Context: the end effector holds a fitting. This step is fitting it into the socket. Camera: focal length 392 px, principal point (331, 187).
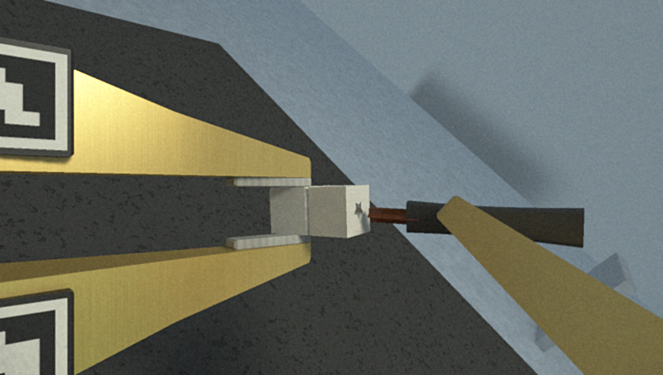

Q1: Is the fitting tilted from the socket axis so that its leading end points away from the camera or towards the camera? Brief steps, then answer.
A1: If it were straight, the fitting would be seen about 63° from end-on
It's seen about 65° from end-on
Its tail end leans 65 - 63 = 2° away from the camera, so its leading end points towards the camera
So: Towards
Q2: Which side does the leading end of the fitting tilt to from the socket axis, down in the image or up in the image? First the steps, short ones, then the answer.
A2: Leading end at (370, 213)
30 mm back along its center line: (503, 222)
If it were straight, that would be at (503, 217)
The difference has a component of 5.4 px down in the image
At about 4.92 px/mm, that's 5.4 / 4.92 = 1.1 mm
Its tail end leans asin(1.1 / 30) = 2° that way, so its leading end points up in the image
So: Up
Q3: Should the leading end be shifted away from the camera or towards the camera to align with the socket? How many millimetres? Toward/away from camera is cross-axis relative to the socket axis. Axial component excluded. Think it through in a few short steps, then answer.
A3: Leading end at (370, 213), socket at (358, 210)
Gap along the axis ≈ 2.1 mm
Pushed straight in, it lands at (362, 213)
Its miss has a component of 4.1 px away from the camera
Scale that way ≈ 1.93 px/mm
Offset = 4.1 / 1.93 = 2.1 mm
So: 2.1 mm towards
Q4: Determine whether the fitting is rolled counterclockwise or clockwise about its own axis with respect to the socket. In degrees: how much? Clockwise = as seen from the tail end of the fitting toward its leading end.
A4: Unclear from this view: somewhere between 12° clockwise and 19° counterclockwise. A closer look or another angle would help.
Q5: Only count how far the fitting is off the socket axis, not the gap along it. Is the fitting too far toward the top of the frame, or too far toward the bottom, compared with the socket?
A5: Too far toward the bottom
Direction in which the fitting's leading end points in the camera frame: [-0.86, -0.03, 0.51]
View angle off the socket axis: 62°
